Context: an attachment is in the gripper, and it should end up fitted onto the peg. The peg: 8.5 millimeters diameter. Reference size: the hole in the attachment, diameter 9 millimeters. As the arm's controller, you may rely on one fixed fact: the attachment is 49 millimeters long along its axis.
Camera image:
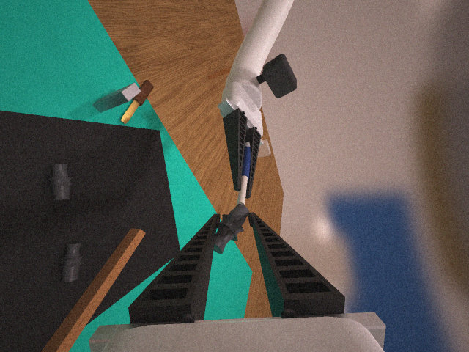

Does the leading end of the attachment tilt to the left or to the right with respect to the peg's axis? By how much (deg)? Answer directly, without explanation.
26° right
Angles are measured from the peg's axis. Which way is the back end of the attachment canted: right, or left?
It's canted left.
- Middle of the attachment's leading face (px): [243, 209]
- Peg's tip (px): [240, 204]
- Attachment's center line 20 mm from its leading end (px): [232, 223]
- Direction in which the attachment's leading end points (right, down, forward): [0.54, -0.59, 0.60]
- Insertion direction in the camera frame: [0.13, -0.71, 0.70]
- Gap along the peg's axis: 4.6 mm
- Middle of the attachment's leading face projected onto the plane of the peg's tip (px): [243, 205]
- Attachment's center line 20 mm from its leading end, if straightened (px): [241, 226]
